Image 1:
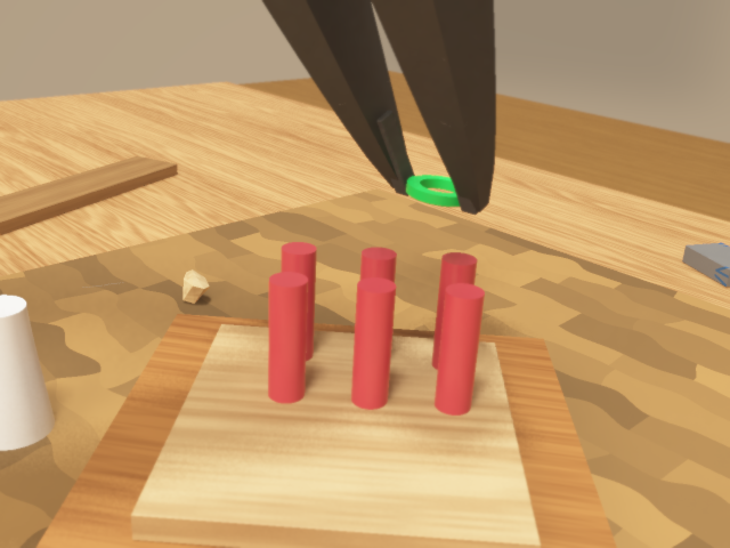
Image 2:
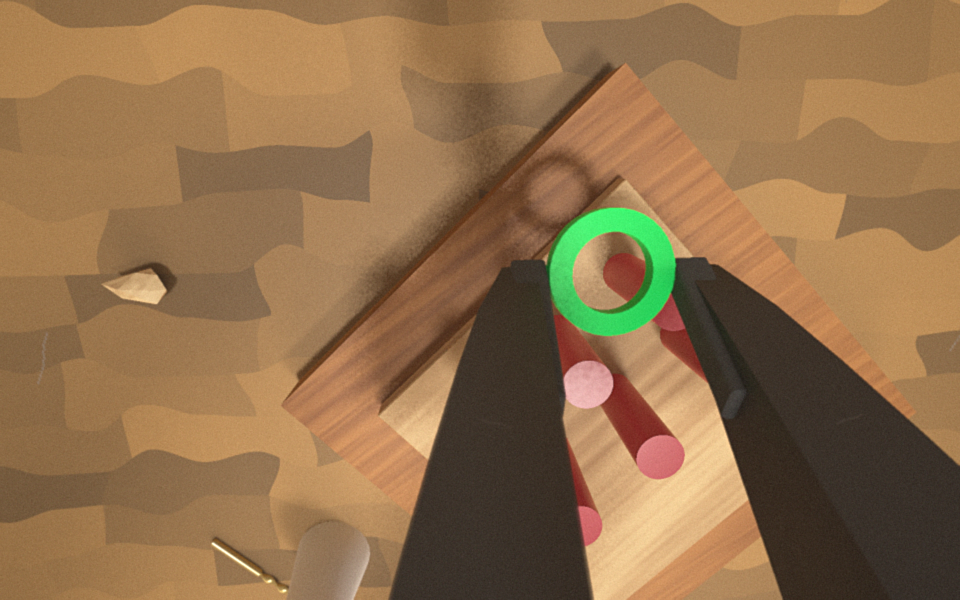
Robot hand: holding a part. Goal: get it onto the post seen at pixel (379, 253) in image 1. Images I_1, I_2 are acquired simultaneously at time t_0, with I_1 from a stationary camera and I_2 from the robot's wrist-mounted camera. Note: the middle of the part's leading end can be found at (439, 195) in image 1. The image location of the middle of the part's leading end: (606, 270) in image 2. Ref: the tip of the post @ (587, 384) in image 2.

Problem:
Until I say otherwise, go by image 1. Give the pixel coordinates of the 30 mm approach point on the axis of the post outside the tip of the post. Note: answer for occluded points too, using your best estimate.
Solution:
(384, 172)
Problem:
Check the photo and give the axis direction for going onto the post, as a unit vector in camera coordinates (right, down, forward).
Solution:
[-0.05, 0.92, 0.38]
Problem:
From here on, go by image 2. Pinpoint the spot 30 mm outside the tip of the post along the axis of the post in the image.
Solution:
(624, 444)
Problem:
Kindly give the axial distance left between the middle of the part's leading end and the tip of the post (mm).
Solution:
15.7 mm
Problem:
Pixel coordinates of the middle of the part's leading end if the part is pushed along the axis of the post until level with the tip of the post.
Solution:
(588, 258)
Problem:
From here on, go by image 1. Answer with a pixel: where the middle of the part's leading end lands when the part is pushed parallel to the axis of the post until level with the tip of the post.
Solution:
(436, 234)
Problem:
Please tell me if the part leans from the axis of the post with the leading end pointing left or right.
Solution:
left
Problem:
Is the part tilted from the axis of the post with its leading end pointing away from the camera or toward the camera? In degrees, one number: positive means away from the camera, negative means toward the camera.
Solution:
+1
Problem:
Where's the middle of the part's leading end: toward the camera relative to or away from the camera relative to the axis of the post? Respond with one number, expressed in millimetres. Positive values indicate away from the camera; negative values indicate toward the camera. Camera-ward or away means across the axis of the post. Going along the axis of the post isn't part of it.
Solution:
+24.4
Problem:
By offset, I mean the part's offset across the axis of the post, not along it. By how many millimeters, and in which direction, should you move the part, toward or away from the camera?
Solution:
24.4 mm toward the camera
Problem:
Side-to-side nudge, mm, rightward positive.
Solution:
-20.5 mm
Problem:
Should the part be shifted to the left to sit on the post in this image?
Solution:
Yes
